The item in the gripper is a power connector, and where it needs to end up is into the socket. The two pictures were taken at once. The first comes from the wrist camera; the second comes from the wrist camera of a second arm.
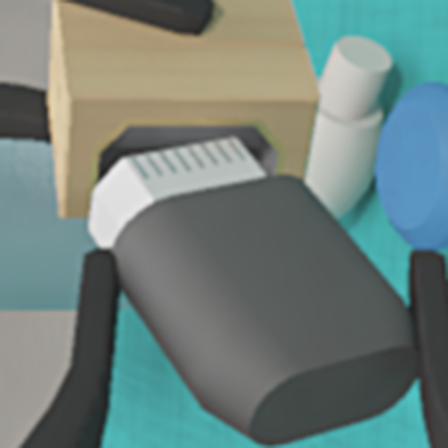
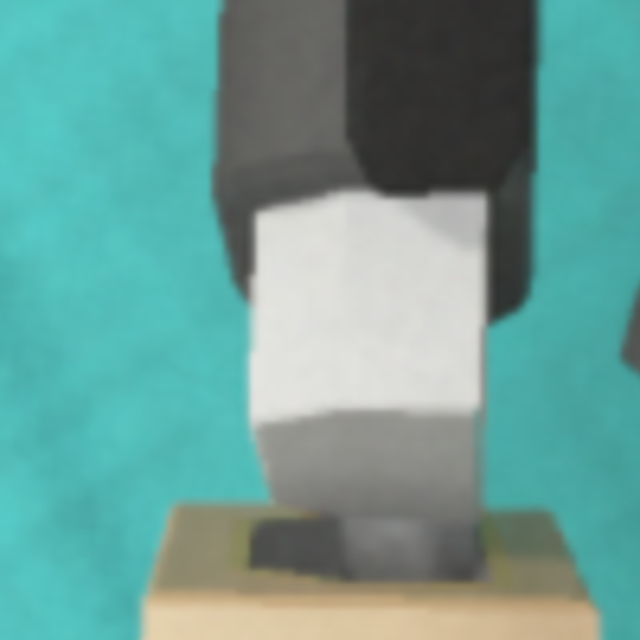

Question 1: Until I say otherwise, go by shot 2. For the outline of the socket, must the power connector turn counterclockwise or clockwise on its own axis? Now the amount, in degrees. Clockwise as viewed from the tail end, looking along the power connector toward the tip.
3 deg counterclockwise
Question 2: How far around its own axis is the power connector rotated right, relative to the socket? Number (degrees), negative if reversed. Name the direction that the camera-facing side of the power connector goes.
-3
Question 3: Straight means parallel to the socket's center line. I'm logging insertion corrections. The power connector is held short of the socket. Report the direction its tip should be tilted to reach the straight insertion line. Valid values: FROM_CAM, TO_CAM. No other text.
FROM_CAM
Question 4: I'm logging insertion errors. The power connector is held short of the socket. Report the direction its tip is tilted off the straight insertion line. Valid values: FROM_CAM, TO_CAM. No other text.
TO_CAM
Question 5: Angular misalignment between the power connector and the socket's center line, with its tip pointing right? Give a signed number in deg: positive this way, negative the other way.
-1
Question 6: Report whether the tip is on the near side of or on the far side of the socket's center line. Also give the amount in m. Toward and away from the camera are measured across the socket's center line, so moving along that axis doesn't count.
0.0021 m to the near side
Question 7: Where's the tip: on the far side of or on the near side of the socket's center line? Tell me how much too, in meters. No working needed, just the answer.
0.0021 m to the near side
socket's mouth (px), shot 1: [188, 160]
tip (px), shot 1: [173, 179]
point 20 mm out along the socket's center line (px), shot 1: [212, 282]
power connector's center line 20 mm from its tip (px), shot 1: [263, 299]
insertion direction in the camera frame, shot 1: [-0.14, -0.66, 0.74]
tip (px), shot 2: [369, 469]
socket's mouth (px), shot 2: [366, 546]
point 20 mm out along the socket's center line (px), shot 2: [378, 42]
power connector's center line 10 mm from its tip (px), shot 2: [378, 226]
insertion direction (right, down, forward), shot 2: [-0.02, 0.98, 0.21]
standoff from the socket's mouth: 0.0034 m
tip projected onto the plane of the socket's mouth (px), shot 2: [367, 553]
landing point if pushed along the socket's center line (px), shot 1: [169, 160]
